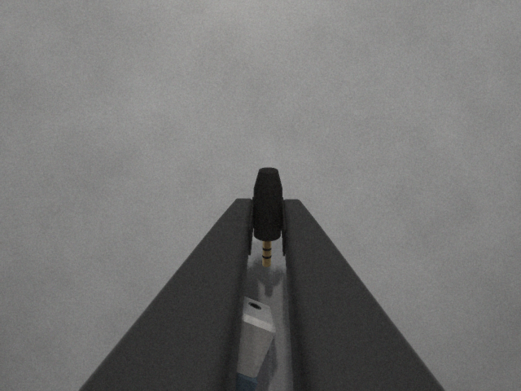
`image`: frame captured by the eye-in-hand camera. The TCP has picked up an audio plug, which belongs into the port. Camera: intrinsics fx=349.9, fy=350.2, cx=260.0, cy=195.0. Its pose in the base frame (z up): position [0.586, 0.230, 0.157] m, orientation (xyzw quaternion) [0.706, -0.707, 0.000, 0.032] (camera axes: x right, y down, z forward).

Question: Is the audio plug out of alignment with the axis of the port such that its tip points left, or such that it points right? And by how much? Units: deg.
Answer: 18° right
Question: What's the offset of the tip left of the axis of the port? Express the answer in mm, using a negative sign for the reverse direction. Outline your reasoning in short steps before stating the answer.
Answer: Tip at (266, 265), port at (254, 305)
Gap along the axis ≈ 16.7 mm
Pushed straight in, it lands at (250, 304)
Its miss has a component of 4.9 px left
Scale that way ≈ 2.53 px/mm
Offset = 4.9 / 2.53 = 1.9 mm
So: 1.9
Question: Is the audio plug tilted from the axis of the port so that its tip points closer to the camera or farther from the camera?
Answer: Farther
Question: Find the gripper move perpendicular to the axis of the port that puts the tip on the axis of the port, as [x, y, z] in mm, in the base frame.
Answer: [-0.8, -1.8, 0.0]
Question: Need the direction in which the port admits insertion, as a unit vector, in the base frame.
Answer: [-0.92, 0.39, 0.00]
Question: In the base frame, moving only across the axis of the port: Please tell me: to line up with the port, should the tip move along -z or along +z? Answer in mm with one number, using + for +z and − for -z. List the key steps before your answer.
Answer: Move right ≈ 2.0 mm, along [-0.38, -0.91, 0.16]
Move farther from the camera ≈ 0.3 mm, along [-0.06, -0.15, -0.99]
z: 2.0 × 0.16 + 0.3 × -0.99 = 0.0 mm
So: 0.0
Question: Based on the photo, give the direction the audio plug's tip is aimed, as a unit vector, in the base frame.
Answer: [-0.94, -0.01, -0.34]
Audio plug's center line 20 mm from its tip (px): (267, 220)
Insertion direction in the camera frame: [-0.39, 0.92, 0.02]
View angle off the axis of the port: 72°
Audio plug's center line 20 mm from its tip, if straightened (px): (286, 219)
